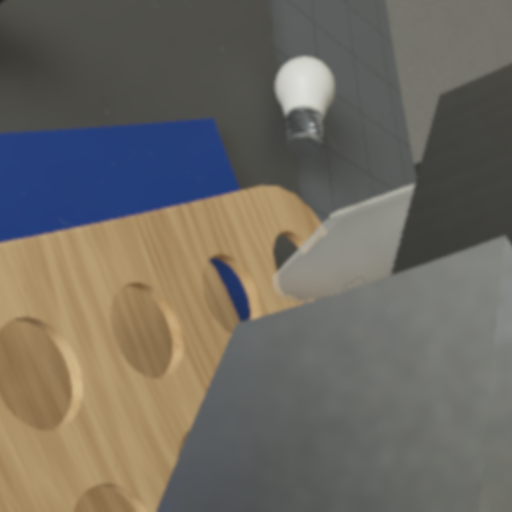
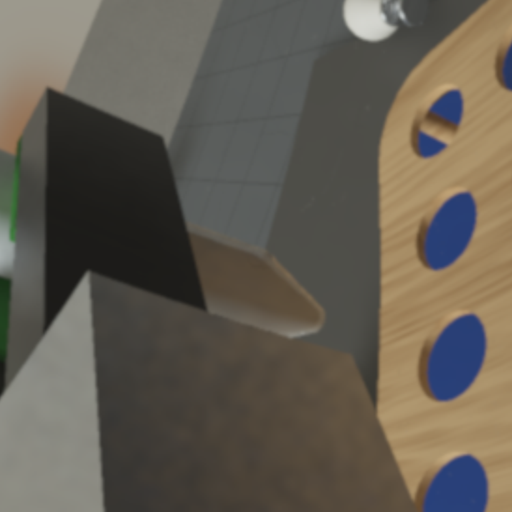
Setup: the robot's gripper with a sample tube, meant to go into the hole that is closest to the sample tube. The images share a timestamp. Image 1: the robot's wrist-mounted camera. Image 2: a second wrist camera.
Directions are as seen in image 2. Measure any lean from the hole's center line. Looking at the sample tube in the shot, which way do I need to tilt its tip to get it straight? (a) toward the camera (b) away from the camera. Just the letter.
a
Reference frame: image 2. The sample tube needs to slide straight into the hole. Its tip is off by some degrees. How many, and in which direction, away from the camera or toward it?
3 degrees, away from the camera.
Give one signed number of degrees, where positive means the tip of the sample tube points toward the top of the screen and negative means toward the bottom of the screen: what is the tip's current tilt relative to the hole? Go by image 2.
2
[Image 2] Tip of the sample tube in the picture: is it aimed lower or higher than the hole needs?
higher
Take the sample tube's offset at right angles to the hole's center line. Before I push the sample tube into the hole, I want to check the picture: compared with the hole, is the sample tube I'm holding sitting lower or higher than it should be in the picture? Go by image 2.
lower
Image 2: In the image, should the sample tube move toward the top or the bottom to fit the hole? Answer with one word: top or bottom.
top
